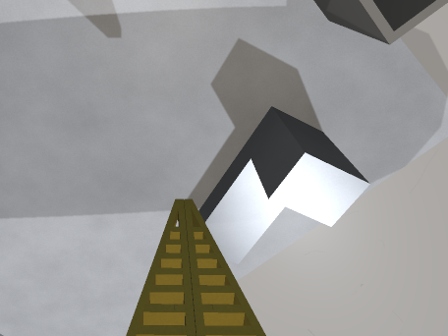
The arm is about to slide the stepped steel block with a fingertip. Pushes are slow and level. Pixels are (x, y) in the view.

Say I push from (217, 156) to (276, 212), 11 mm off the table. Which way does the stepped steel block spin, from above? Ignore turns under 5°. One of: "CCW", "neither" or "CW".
CCW
